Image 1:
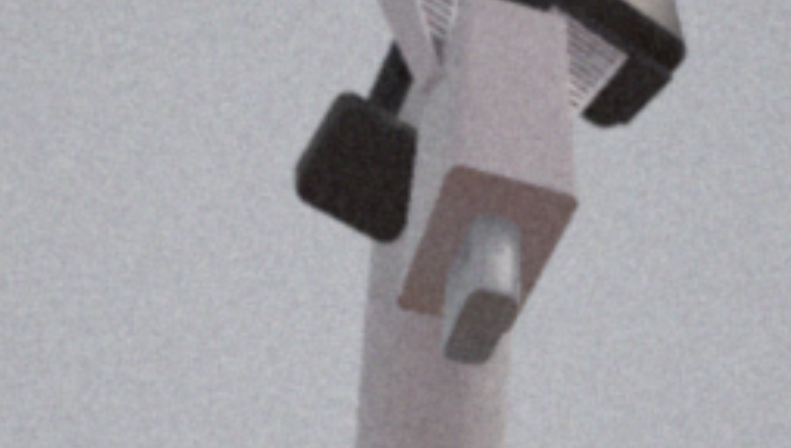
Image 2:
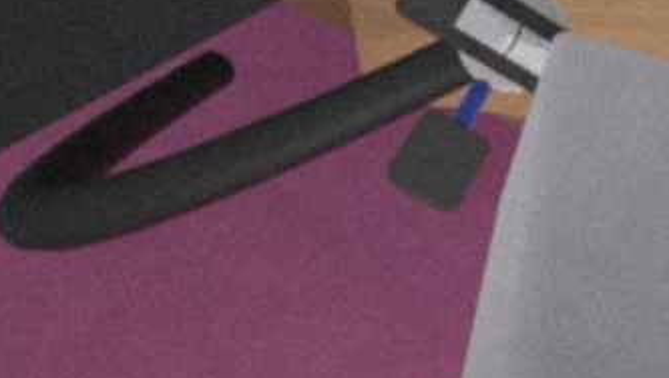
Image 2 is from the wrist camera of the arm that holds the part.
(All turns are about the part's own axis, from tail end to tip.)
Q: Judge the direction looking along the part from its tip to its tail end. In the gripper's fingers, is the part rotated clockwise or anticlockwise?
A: anticlockwise

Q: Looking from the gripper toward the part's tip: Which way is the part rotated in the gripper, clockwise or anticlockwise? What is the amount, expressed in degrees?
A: 18° clockwise

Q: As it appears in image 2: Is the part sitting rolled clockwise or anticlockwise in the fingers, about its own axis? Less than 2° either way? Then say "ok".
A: clockwise

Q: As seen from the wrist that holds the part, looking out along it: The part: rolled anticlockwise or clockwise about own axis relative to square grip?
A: clockwise
